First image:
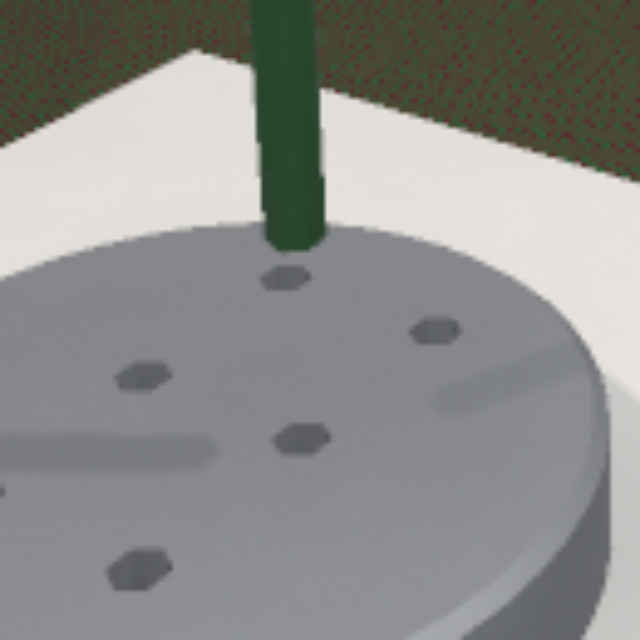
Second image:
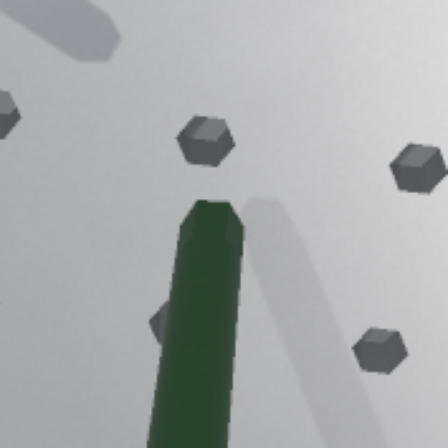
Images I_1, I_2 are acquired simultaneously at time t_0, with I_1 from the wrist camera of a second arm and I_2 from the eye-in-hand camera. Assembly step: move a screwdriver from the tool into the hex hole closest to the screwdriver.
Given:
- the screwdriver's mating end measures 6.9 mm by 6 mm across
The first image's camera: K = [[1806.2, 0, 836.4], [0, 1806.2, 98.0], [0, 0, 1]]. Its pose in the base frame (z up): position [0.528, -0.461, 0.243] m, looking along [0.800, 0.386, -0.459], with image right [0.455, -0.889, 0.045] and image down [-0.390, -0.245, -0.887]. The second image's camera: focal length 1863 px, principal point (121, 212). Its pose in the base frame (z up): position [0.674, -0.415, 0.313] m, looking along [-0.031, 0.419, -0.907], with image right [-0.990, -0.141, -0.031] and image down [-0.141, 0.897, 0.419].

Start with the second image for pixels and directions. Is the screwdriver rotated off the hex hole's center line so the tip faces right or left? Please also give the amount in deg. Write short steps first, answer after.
Tip at (212, 224)
30 mm back along its center line: (197, 360)
If it were straight, that would be at (216, 362)
The difference has a component of 19.8 px left
At about 10.84 px/mm, that's 19.8 / 10.84 = 1.8 mm
Its tail end leans asin(1.8 / 30) = 3° that way, so its tip points right
Answer: right, 3°
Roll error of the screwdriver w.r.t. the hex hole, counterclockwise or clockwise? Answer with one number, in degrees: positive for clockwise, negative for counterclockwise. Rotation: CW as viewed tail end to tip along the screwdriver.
-7
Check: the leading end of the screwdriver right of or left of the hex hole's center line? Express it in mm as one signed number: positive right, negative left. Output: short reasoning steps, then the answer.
Tip at (212, 224), hex hole at (205, 141)
Gap along the axis ≈ 29.1 mm
Pushed straight in, it lands at (209, 122)
Its miss has a component of 4.0 px right
Scale that way ≈ 8.24 px/mm
Offset = 4.0 / 8.24 = 0.5 mm
Answer: 0.5
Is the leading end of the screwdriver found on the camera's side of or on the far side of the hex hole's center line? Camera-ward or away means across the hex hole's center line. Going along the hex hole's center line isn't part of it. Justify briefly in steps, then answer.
The second image: tip at (212, 224), hex hole at (205, 141)
The first image: tip at (295, 241), hex hole at (301, 439)
Let g be the gap along the axis, d the offset away from the second image's camera, and s the offset to the right in the second image
s ≈ 0.5 mm
In the second image it looks 8.9 mm out along the axis: 0.38 g + 0.92 d = 8.9
In the first image it looks 22.1 mm out along the axis: 0.8 g + 0.34 d - 0.5 s = 22.1
Solving: g = 28.9 mm, d = -2.3 mm
Answer: camera's side
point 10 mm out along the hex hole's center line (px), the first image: (294, 371)
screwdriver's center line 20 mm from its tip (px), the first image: (286, 80)
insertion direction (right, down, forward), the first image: [-0.05, 0.89, 0.46]
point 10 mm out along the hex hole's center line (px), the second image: (206, 174)
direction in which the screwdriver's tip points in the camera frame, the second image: [0.09, -0.41, 0.91]
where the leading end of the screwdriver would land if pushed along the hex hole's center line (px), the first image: (317, 445)
